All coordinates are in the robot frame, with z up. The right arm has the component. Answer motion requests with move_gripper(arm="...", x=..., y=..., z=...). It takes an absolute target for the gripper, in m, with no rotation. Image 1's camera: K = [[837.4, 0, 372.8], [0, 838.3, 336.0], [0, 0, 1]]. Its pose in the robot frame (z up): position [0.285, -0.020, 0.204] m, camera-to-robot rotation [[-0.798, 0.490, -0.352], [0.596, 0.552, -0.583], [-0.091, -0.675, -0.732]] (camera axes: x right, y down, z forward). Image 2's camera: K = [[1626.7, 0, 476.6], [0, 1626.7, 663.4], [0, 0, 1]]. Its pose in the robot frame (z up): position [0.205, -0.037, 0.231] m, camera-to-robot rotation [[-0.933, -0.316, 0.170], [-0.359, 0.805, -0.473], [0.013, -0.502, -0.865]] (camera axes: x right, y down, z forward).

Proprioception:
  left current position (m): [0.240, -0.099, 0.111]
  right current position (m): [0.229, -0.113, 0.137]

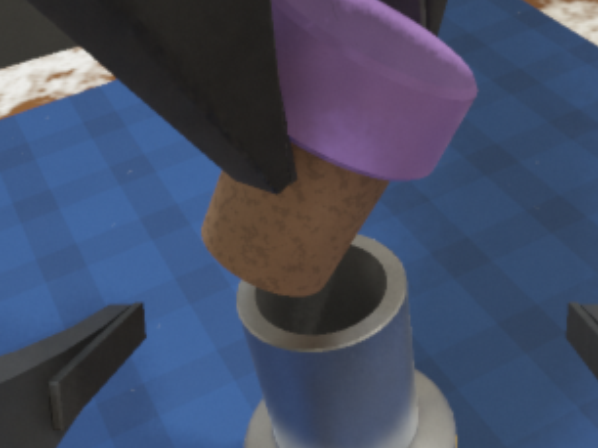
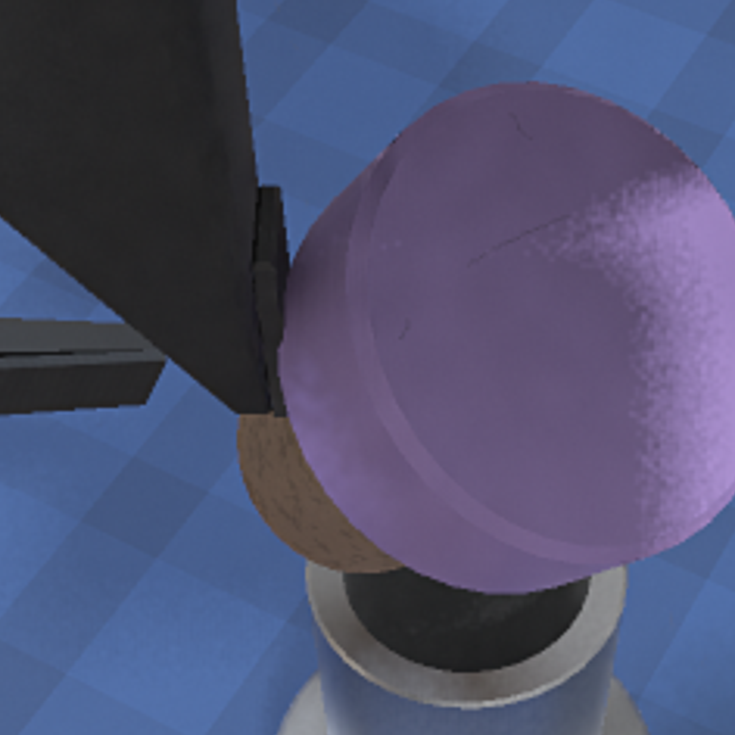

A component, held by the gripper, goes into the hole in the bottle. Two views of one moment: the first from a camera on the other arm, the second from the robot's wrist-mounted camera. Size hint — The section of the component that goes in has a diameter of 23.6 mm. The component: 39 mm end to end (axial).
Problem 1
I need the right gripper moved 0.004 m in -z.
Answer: move_gripper(arm="right", x=0.229, y=-0.113, z=0.133)
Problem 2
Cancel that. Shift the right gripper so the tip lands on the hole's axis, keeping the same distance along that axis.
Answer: move_gripper(arm="right", x=0.219, y=-0.115, z=0.137)
